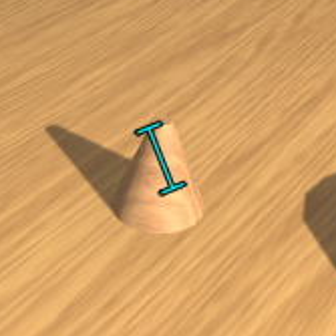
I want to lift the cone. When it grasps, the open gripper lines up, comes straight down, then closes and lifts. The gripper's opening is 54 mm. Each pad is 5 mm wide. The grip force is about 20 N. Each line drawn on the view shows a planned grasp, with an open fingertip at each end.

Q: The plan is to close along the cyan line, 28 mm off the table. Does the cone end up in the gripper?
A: Yes
